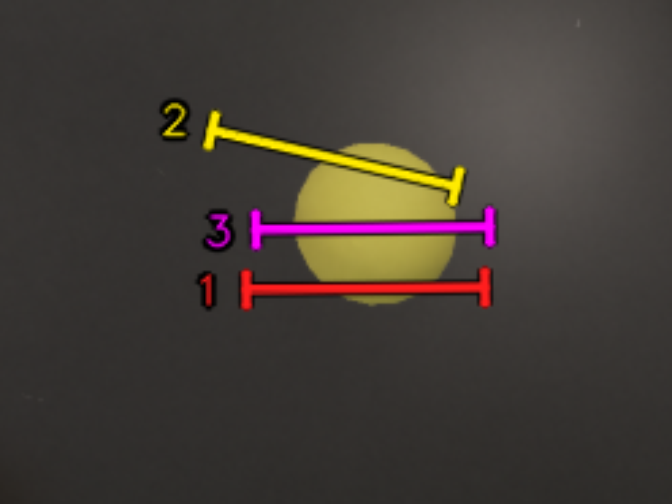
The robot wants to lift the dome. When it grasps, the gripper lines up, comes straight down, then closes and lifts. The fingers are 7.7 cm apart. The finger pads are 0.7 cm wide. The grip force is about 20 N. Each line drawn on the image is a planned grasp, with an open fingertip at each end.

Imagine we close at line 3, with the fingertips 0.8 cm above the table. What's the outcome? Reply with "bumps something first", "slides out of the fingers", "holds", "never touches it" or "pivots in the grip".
holds
